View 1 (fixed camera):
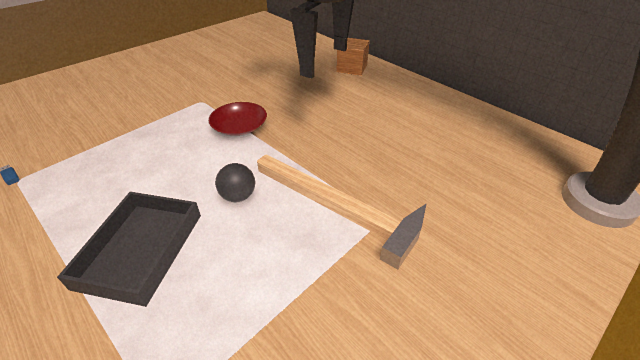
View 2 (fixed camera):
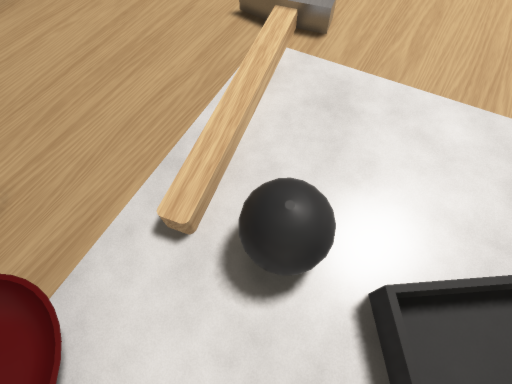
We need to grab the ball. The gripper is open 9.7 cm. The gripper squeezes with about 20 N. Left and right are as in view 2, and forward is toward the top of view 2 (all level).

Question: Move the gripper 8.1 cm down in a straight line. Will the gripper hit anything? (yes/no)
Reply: no
